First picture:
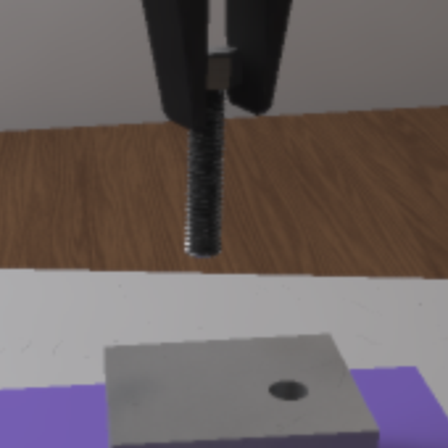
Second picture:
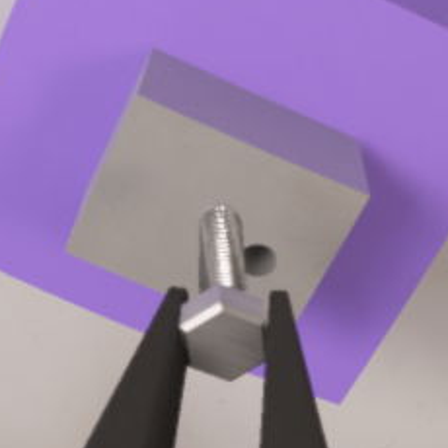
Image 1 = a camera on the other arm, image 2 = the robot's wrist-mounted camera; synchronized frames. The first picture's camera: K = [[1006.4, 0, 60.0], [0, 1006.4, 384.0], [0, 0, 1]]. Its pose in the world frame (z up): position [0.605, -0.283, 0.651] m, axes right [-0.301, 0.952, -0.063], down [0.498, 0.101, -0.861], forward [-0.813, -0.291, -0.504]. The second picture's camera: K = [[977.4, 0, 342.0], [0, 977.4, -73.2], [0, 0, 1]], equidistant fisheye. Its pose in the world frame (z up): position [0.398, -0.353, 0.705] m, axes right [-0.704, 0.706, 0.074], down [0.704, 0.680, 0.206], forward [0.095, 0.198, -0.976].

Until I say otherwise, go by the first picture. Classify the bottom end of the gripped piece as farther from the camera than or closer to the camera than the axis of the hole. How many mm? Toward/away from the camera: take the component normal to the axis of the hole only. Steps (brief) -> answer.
The first picture: leading end at (203, 252), hole at (288, 390)
The second picture: leading end at (220, 222), hole at (257, 260)
Let g be the gap along the axis, d the offset away from the first picture's camera, and s the offset to the right in the first picture
s ≈ -14.5 mm
In the first picture it looks 21.9 mm out along the axis: 0.86 g + 0.51 d + 0.03 s = 21.9
In the second picture it looks -5.3 mm out along the axis: 0.52 g - 0.7 d + 0.49 s = -5.3
Solving: g = 19.1 mm, d = 11.6 mm
Answer: 11.6 mm farther
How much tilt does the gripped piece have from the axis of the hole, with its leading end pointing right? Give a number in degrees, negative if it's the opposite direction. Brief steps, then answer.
Leading end at (203, 252)
20 mm back along its center line: (206, 131)
If it were straight, that would be at (204, 133)
The difference has a component of 1.1 px right
At about 6.45 px/mm, that's 1.1 / 6.45 = 0.2 mm
Its back end leans asin(0.2 / 20) = 1° that way, so its leading end points left
Answer: -1
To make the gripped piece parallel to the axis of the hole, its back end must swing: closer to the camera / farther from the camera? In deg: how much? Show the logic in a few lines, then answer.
Leading end at (203, 252)
20 mm back along its center line: (206, 131)
If it were straight, that would be at (204, 133)
The difference has a component of 3.1 px farther from the camera
At about 1.91 px/mm, that's 3.1 / 1.91 = 1.6 mm
Its back end leans asin(1.6 / 20) = 5° that way, so its leading end points closer to the camera
Answer: 5° closer
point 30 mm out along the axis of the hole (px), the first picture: (299, 216)
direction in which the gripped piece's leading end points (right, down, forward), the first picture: [0.04, 0.90, 0.43]
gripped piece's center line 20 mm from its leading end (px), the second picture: (223, 292)
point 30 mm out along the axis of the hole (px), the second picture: (257, 370)
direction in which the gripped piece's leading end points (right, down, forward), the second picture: [-0.13, -0.15, 0.98]
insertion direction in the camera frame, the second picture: [-0.07, -0.21, 0.98]
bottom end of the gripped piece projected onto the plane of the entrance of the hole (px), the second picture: (225, 163)
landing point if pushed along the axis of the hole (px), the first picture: (202, 353)
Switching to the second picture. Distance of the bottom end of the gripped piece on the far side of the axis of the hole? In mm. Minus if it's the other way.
-17.7
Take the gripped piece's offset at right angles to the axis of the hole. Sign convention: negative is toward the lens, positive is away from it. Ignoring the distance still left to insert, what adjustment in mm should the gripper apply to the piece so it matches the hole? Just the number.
17.7
